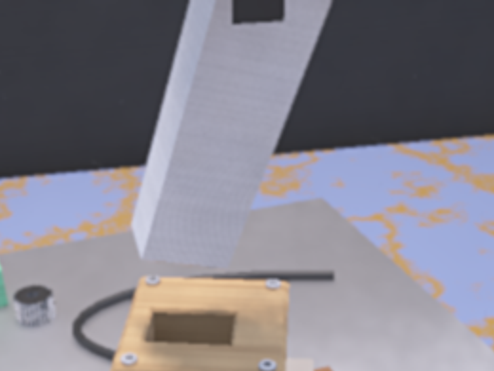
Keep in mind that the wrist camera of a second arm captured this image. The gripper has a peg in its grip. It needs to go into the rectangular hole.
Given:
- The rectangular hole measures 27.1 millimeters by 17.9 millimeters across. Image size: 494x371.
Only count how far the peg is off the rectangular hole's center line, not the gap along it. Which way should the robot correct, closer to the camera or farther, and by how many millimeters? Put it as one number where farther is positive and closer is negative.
-4.8 mm
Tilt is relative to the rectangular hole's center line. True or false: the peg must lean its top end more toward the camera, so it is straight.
False
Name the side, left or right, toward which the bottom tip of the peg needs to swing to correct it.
right
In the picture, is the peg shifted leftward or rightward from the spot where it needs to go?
It's shifted leftward.
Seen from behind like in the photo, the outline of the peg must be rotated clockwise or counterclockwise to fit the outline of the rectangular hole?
clockwise
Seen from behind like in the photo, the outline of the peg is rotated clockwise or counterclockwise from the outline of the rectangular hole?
counterclockwise
